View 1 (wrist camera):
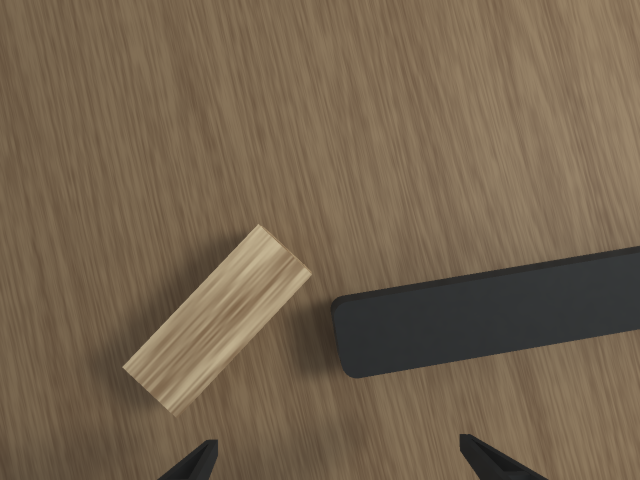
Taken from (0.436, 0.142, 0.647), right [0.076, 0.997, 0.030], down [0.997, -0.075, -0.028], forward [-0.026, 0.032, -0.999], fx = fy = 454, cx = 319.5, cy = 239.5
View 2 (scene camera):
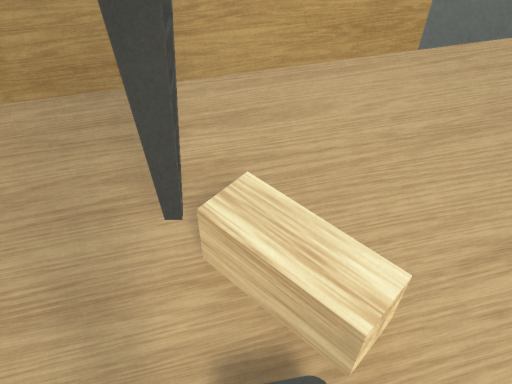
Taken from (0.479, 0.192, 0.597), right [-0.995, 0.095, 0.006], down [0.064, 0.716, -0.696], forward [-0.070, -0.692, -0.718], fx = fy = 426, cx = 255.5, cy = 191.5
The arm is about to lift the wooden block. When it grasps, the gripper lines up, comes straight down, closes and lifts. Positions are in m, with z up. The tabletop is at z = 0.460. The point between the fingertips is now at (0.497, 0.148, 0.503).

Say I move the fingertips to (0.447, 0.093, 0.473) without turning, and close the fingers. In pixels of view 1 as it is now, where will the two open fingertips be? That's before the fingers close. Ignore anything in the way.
(79, 293) and (282, 291)

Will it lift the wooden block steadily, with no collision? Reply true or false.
false

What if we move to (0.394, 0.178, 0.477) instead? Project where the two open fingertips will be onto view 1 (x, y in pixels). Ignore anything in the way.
(292, 135) and (492, 135)

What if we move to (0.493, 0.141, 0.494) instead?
(202, 424) and (430, 420)
